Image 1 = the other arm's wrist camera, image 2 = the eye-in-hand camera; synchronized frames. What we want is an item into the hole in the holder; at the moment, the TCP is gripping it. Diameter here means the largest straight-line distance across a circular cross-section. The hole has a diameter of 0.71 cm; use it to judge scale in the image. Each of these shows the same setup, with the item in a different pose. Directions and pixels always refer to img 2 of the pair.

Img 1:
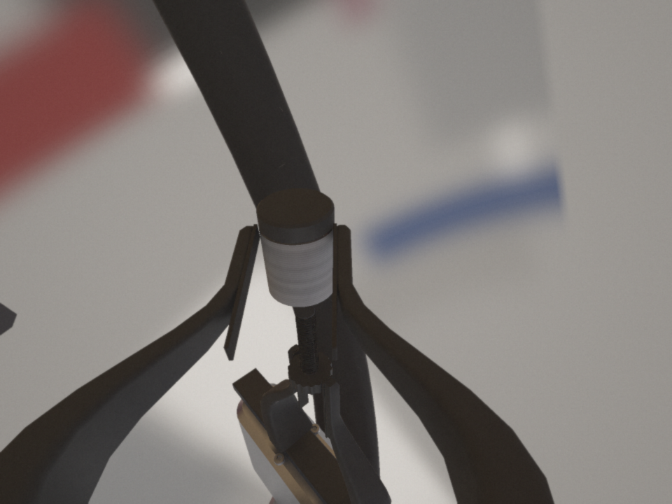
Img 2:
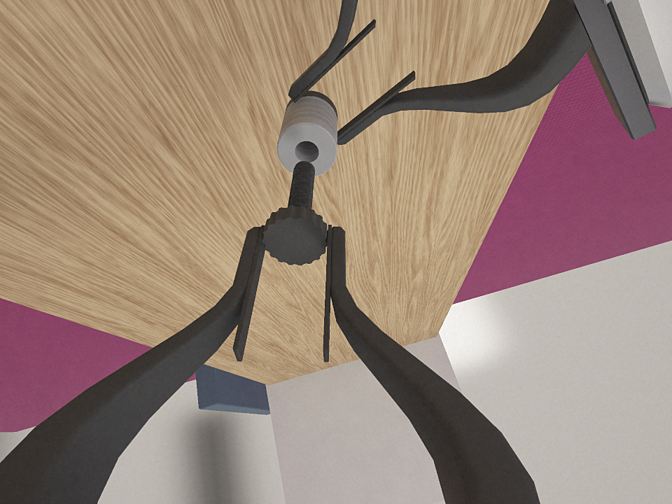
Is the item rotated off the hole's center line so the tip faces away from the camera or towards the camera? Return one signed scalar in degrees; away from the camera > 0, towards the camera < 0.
0
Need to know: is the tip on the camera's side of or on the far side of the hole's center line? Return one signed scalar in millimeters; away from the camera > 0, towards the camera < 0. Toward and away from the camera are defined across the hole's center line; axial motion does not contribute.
0.0
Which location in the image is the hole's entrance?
[306, 152]

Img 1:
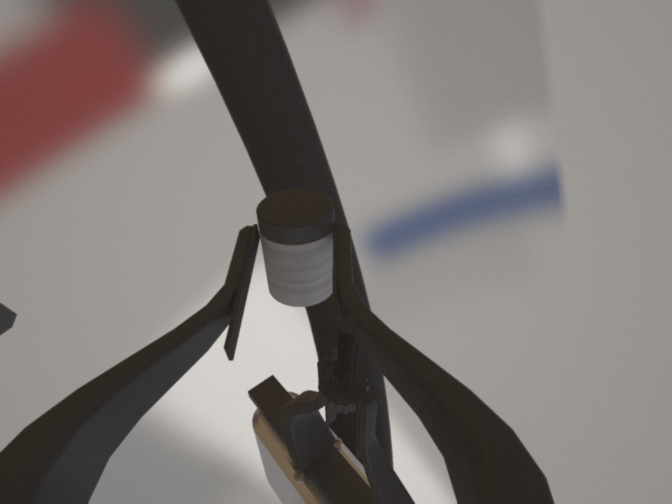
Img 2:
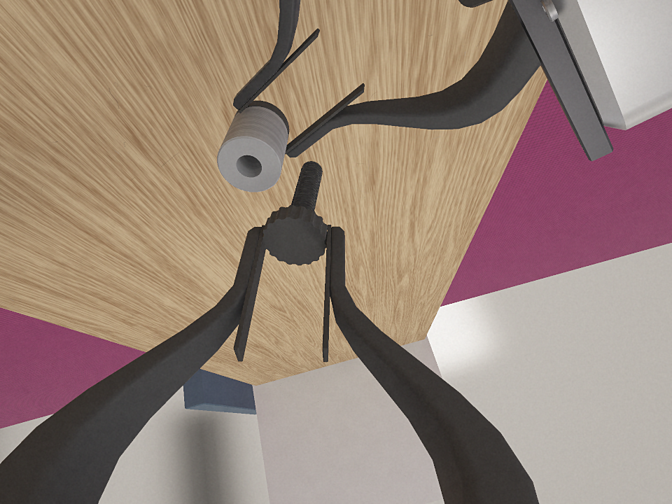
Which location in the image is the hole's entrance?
[249, 166]
